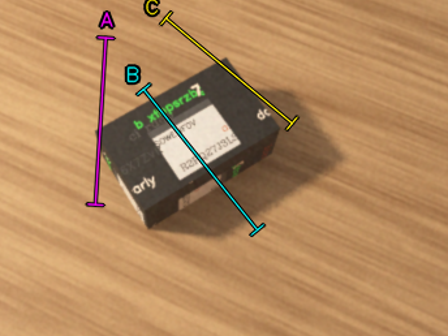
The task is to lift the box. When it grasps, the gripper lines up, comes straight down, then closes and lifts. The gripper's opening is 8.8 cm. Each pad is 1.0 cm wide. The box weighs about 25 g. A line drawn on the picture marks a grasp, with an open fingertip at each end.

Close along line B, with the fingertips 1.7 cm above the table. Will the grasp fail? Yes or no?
No
